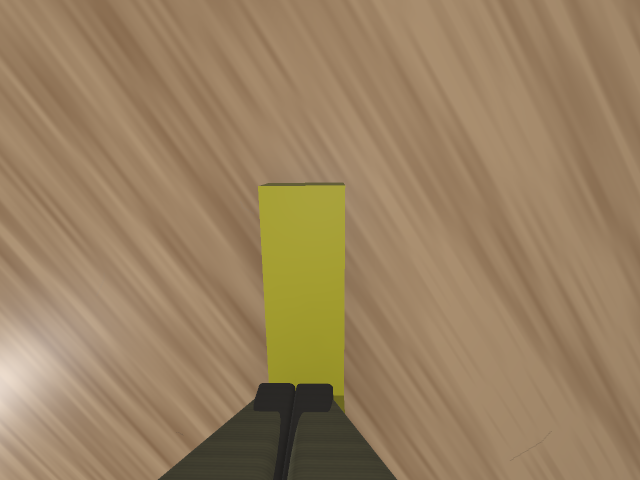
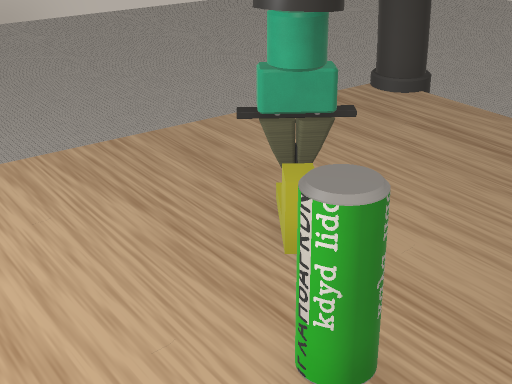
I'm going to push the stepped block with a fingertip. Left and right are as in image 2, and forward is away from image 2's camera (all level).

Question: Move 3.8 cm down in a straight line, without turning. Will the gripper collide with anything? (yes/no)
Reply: yes
